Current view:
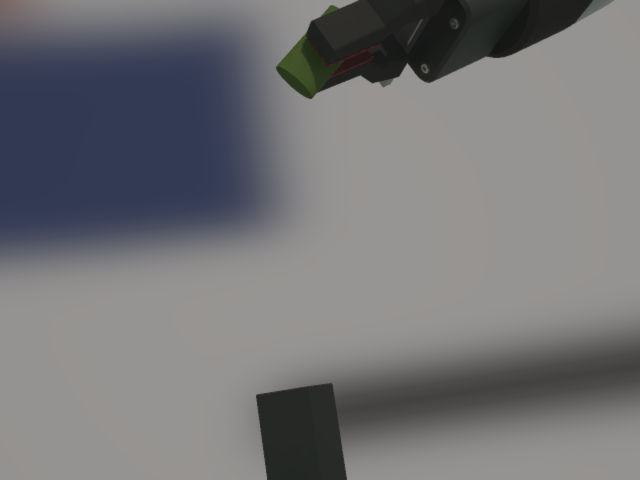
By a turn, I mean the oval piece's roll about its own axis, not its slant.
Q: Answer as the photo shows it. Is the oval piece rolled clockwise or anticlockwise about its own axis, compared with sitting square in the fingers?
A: clockwise
